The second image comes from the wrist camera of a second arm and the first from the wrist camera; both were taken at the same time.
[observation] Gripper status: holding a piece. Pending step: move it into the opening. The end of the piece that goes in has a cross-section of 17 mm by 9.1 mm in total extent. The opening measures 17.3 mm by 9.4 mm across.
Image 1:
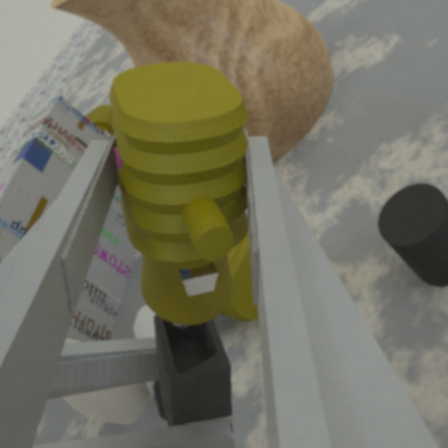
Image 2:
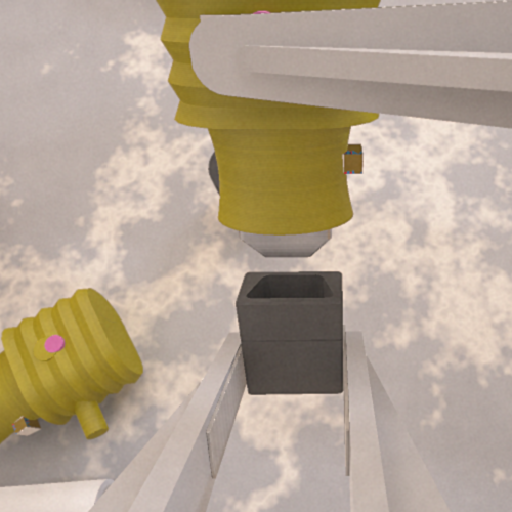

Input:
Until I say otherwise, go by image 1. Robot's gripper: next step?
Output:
It's lined up and straight, so guide it straight in.

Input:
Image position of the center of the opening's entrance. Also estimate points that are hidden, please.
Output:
(190, 338)

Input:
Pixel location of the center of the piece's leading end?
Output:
(188, 311)

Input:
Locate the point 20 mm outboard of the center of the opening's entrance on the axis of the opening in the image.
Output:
(185, 264)

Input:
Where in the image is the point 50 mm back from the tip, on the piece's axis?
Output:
(175, 95)

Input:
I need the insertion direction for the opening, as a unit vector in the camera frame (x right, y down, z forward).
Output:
[0.00, 0.93, 0.38]

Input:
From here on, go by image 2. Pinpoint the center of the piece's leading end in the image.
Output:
(288, 251)

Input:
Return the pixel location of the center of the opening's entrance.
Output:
(291, 286)

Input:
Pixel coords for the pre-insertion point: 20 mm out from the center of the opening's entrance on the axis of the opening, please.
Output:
(285, 191)

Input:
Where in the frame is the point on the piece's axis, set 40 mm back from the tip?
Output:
(272, 16)

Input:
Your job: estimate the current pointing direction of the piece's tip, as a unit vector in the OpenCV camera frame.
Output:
[0.00, 0.85, 0.52]

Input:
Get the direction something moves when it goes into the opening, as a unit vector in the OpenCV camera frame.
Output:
[0.00, 0.85, 0.52]

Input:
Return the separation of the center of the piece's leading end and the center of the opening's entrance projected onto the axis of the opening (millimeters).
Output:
8 mm

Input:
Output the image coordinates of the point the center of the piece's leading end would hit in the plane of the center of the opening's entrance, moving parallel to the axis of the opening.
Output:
(291, 286)

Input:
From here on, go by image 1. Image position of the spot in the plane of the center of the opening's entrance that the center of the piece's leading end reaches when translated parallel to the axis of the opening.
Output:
(190, 338)

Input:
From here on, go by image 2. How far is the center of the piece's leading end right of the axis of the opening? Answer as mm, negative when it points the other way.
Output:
0
